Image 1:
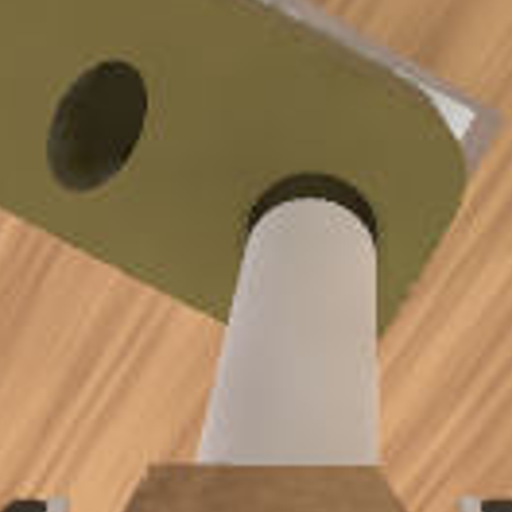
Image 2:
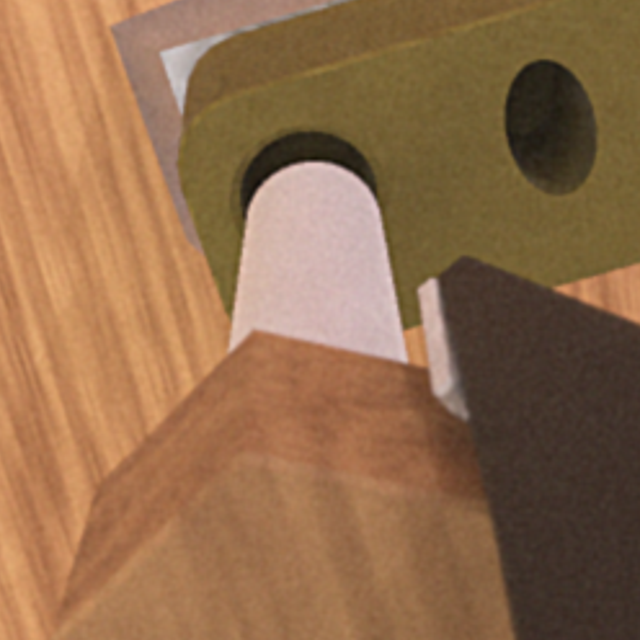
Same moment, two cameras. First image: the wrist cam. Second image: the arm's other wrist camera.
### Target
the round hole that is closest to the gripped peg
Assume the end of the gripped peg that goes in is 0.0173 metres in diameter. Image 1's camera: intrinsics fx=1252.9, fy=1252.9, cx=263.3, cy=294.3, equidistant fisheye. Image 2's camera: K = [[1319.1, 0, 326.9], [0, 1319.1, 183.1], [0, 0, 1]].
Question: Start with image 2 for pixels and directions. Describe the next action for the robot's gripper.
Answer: Tilt the gripped peg's back end 6.5° away from the camera, pivoting on its leading end. Then slide it straight in.
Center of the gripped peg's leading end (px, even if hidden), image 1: (310, 257)
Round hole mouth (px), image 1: (311, 240)
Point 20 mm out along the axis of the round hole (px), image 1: (312, 281)
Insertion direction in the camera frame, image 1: [0.04, -0.30, 0.95]
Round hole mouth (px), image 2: (309, 199)
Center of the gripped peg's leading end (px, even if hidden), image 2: (313, 225)
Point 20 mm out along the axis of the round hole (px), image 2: (317, 262)
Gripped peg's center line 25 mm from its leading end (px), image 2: (315, 292)
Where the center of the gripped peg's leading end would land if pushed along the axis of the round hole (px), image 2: (310, 198)
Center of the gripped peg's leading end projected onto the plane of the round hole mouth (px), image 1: (310, 239)

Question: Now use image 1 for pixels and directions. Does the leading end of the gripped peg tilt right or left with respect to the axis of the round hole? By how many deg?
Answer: 2.5° right

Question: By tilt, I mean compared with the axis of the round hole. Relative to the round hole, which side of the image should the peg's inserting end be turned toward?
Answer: Left
